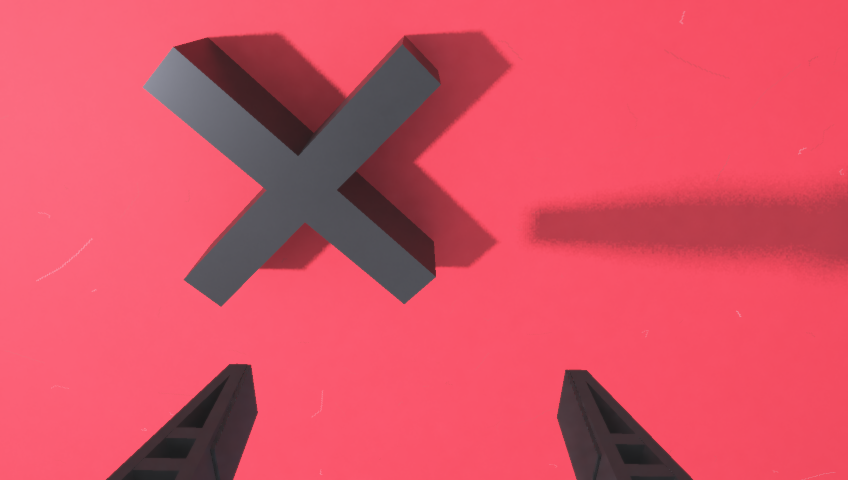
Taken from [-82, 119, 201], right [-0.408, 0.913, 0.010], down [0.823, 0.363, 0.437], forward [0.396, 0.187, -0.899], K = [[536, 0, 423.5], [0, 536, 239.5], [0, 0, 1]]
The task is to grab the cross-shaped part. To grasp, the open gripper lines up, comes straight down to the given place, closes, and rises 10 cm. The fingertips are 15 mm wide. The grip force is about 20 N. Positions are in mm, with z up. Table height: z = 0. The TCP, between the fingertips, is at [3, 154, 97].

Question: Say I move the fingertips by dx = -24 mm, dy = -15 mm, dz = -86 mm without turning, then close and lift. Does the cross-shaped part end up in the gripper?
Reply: No.

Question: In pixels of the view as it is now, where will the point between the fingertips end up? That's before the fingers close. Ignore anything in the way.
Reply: [401, 171]

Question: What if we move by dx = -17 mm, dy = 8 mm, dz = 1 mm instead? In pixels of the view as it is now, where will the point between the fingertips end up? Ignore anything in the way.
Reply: [467, 353]

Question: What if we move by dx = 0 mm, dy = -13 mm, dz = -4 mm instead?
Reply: [362, 364]

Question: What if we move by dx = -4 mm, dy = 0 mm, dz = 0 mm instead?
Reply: [415, 378]

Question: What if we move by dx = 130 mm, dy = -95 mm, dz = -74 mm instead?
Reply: [91, 417]

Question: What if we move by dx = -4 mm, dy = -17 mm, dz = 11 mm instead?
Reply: [345, 389]

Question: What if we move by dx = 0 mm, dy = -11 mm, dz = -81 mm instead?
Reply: [384, 235]
